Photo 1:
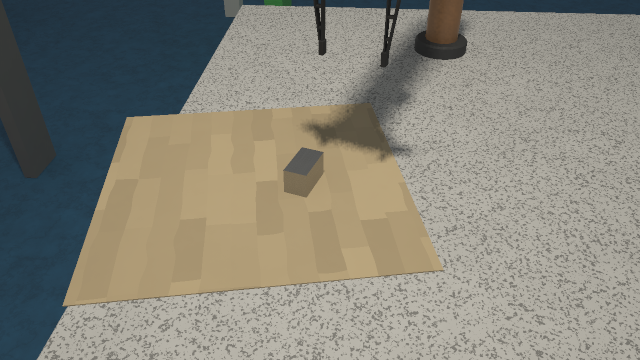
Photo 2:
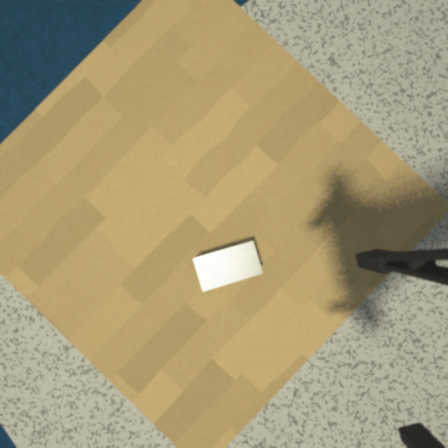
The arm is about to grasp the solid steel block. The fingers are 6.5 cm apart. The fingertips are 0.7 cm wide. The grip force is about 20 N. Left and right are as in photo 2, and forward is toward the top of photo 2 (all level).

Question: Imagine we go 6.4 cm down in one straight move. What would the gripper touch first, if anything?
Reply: Nothing
